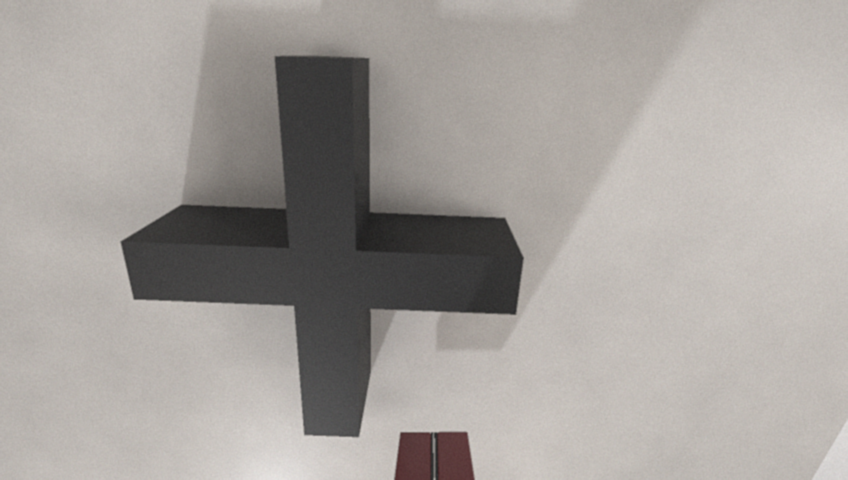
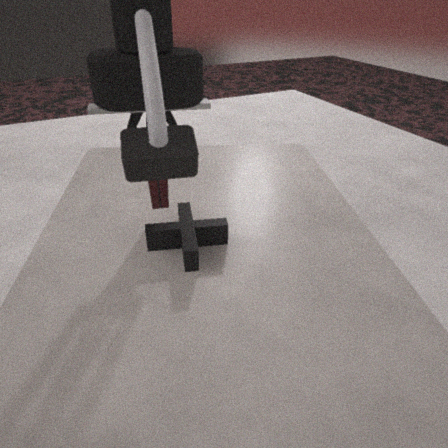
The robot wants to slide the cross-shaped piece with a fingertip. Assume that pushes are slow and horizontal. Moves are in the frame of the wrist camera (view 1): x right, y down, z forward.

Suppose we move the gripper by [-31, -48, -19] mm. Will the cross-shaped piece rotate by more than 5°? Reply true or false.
true
